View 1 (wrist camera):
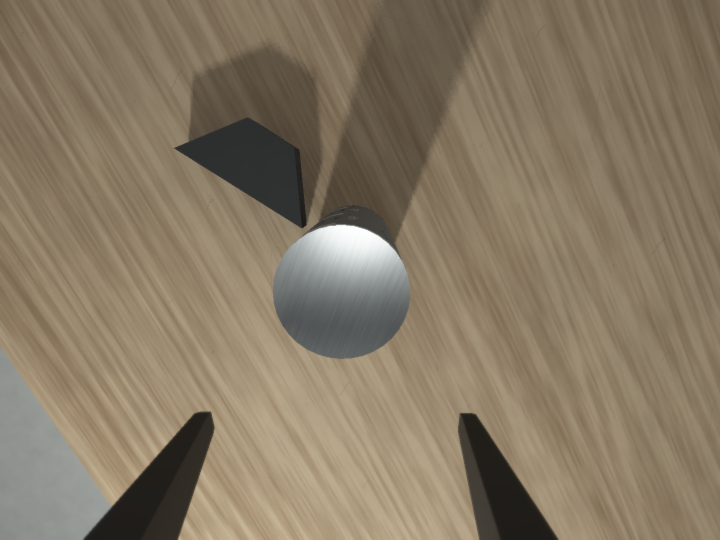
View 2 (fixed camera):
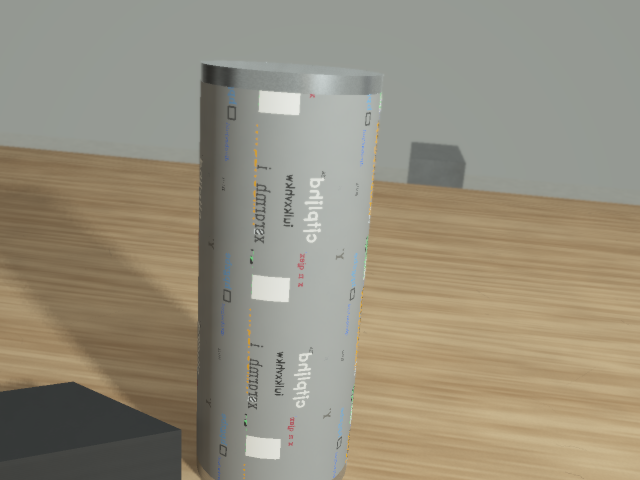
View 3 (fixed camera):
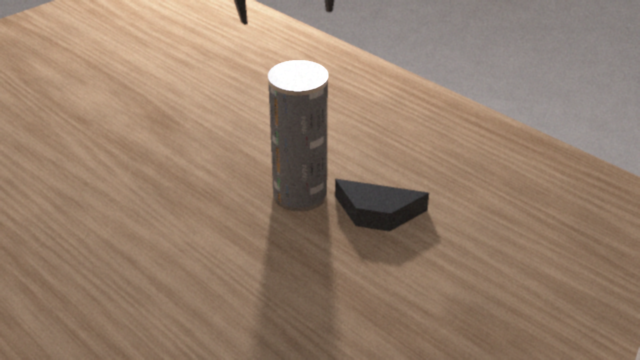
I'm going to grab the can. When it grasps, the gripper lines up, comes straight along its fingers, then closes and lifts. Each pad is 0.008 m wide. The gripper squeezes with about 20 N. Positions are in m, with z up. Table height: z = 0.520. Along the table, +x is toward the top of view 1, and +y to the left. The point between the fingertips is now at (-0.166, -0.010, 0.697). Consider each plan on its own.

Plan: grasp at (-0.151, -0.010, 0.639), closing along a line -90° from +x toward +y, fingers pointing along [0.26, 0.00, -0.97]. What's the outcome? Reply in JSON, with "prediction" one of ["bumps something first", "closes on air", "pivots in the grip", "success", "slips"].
{"prediction": "success"}

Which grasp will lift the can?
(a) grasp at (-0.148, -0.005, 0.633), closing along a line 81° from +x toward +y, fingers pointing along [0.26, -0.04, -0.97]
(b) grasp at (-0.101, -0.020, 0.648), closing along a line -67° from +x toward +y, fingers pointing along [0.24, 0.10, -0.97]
(a)

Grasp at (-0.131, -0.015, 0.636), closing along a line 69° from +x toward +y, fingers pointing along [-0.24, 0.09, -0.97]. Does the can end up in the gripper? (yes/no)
yes

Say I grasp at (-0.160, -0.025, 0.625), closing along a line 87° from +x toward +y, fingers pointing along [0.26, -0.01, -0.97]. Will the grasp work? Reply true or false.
false

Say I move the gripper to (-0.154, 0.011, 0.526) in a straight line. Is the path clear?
No

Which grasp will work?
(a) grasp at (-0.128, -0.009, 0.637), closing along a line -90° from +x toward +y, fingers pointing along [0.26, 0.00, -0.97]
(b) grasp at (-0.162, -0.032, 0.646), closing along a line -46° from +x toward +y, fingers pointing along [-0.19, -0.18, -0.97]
(a)

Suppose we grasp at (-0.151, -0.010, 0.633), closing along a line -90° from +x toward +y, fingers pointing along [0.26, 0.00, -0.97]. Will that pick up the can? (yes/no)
yes

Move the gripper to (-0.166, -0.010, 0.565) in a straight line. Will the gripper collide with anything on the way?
No
